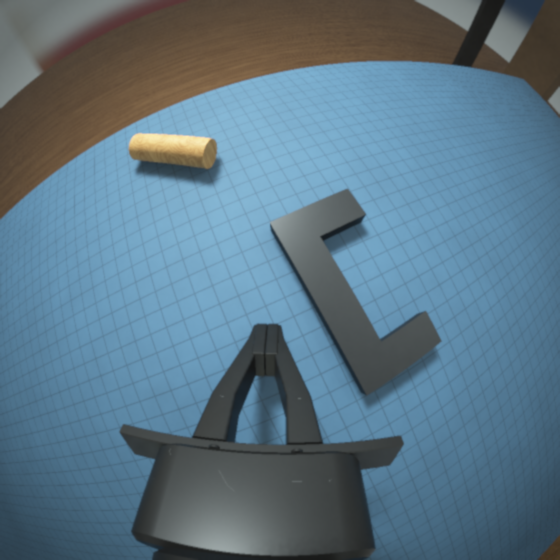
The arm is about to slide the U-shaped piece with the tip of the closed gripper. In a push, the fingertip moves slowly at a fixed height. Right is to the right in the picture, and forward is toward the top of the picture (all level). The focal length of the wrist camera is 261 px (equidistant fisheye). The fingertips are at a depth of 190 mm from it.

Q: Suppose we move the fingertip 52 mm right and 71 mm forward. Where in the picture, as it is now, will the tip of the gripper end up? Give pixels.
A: (332, 244)

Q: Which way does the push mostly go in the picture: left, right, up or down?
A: up

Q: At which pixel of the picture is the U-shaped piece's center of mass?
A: (348, 289)

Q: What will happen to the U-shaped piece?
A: It slides, and turns clockwise by about 30° (seen from above).

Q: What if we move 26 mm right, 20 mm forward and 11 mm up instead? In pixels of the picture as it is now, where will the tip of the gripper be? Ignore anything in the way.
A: (303, 305)

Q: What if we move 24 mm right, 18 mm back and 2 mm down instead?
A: (299, 358)
